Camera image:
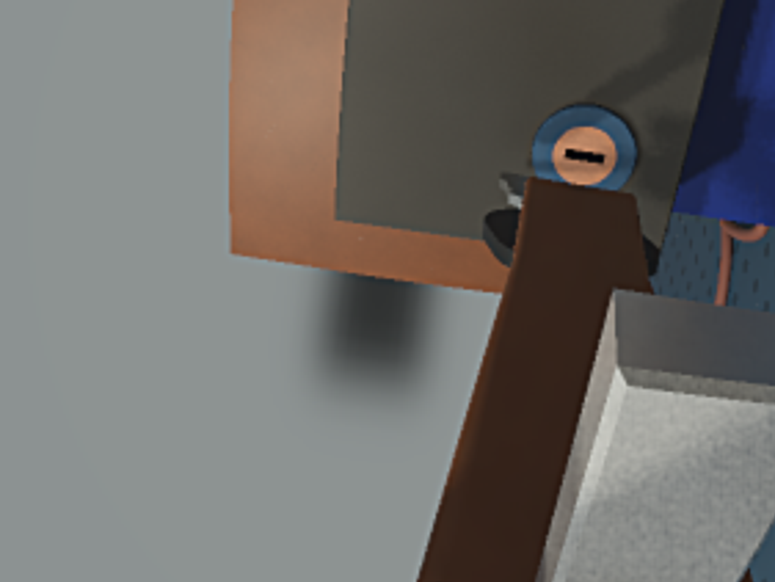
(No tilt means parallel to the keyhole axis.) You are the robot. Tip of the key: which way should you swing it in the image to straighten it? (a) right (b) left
a
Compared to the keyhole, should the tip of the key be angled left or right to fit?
Right.
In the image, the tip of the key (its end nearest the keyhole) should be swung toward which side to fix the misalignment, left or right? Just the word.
right
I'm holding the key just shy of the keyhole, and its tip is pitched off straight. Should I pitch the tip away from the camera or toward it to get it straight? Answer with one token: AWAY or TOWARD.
TOWARD
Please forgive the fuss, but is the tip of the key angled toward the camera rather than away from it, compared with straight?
No
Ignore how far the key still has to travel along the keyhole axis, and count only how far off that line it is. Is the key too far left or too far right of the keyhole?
left
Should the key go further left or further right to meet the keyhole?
right
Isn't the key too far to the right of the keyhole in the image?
No
